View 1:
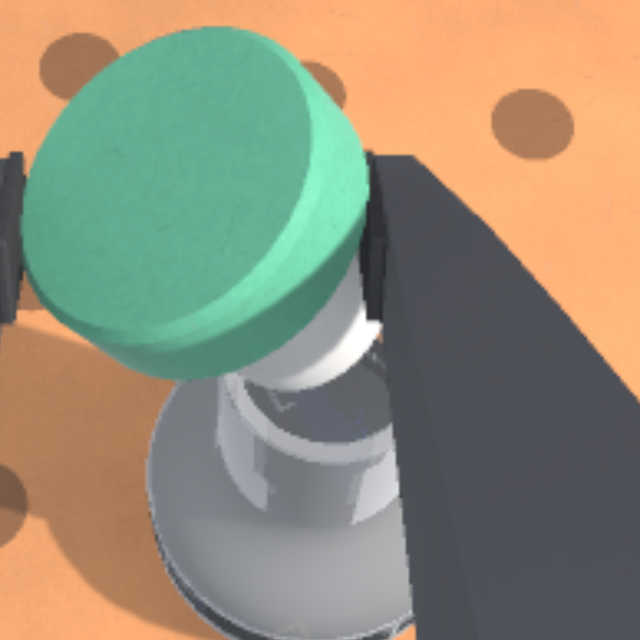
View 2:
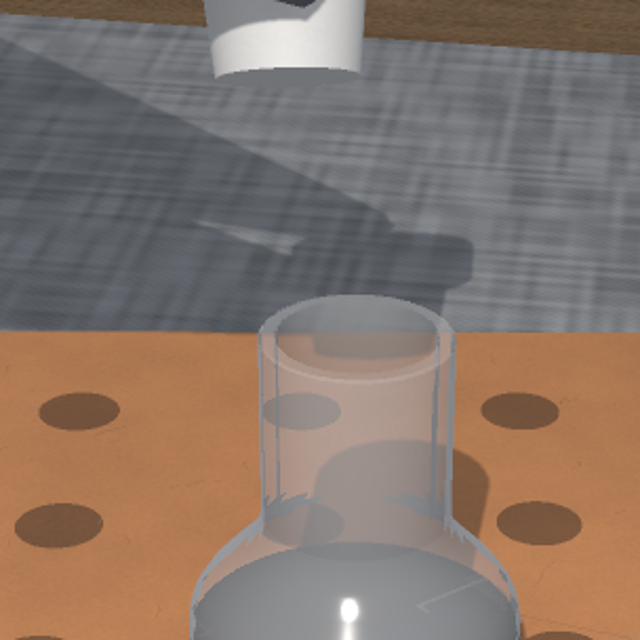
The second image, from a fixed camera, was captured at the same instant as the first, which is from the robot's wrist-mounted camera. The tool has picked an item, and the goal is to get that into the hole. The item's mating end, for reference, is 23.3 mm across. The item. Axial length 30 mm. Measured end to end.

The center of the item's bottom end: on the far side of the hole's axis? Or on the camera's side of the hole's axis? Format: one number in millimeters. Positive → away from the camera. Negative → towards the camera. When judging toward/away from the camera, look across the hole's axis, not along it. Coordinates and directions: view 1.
-9.7

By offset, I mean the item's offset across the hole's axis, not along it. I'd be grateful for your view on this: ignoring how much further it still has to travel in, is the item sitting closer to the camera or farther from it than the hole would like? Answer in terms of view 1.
closer

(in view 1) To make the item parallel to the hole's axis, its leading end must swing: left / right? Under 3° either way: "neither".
left

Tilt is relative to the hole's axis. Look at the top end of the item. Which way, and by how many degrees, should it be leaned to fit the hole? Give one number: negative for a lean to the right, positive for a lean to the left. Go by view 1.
-28°

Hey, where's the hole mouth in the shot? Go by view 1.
(330, 354)

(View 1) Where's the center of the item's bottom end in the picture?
(302, 299)

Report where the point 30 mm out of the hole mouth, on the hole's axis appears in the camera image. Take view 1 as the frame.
(346, 255)

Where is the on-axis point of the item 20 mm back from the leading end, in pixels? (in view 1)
(212, 220)

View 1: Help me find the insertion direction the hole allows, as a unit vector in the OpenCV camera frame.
[-0.01, 0.48, 0.88]

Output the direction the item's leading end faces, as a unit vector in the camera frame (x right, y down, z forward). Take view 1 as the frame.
[0.45, 0.45, 0.77]

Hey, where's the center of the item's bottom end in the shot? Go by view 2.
(288, 77)

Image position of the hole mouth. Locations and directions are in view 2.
(357, 335)

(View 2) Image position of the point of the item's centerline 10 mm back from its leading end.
(285, 5)

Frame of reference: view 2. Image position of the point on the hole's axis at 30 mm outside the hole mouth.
(358, 142)

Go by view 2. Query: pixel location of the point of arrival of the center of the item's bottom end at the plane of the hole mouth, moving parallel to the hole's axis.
(291, 323)

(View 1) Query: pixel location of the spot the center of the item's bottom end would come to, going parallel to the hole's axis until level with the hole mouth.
(289, 420)
